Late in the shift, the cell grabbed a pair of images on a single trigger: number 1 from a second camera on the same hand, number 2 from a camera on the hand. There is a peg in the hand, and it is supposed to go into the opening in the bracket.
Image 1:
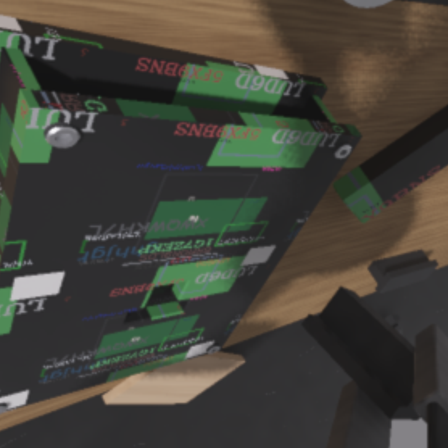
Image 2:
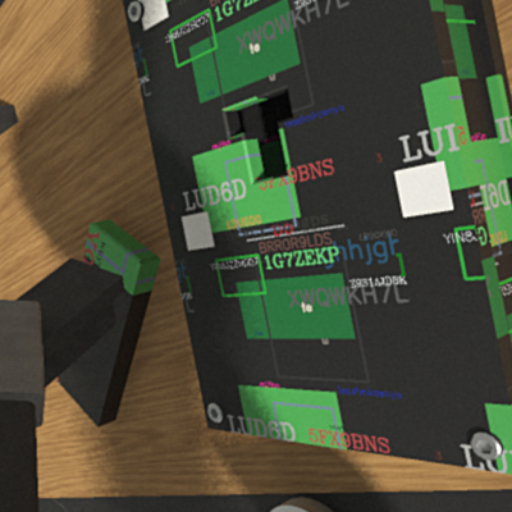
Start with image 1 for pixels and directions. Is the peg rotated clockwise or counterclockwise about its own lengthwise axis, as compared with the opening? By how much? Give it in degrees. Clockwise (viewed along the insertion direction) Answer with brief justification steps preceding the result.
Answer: Across its tip, its midline runs from [317, 329] to [347, 288]
Matched to the opening, that would run from [325, 329] to [339, 287]
So it's rolled about 25° clockwise
Answer: Clockwise, 25°
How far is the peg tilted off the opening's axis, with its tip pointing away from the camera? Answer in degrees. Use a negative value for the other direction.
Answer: 19
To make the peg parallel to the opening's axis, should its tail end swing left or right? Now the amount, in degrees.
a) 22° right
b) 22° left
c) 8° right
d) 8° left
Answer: d
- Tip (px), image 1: [332, 309]
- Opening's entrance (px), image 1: [163, 302]
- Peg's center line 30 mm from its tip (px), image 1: [389, 365]
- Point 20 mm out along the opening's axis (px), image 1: [189, 352]
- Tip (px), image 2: [100, 293]
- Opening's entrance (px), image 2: [261, 139]
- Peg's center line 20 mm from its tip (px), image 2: [48, 337]
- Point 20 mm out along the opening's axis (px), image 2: [203, 145]
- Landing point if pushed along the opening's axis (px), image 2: [189, 270]
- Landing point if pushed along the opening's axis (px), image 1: [285, 234]
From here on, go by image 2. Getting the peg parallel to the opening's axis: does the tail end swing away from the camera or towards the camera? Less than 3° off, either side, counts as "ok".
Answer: Away
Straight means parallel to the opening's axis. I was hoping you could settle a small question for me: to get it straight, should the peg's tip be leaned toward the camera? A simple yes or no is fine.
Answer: Yes
